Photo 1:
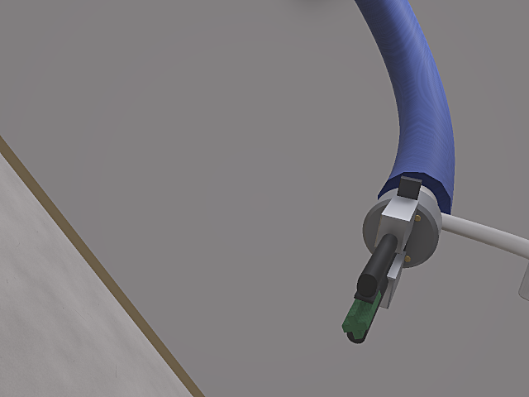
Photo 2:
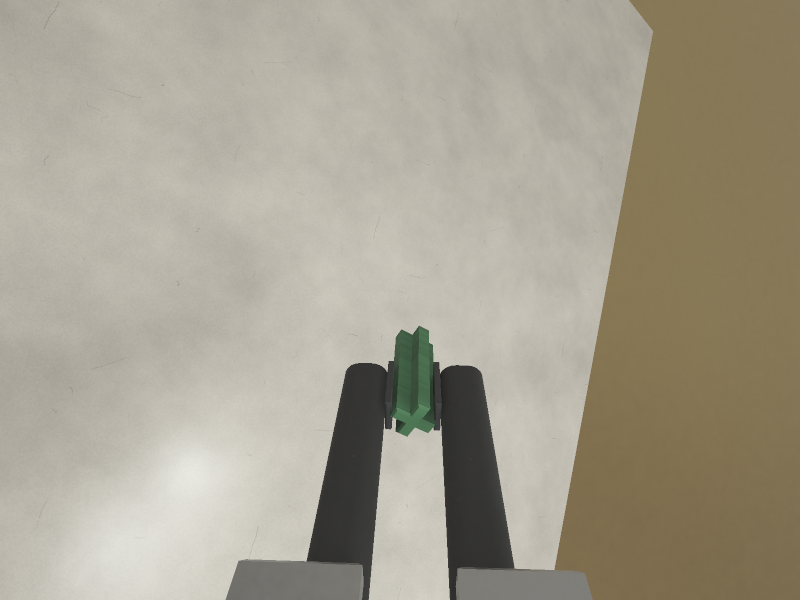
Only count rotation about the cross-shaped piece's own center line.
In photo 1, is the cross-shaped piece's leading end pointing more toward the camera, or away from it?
Toward

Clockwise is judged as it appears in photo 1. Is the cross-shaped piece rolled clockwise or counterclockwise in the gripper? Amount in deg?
30° counterclockwise

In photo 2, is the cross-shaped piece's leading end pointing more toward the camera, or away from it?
Away

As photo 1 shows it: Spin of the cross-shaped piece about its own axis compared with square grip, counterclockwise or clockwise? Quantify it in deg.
30° counterclockwise
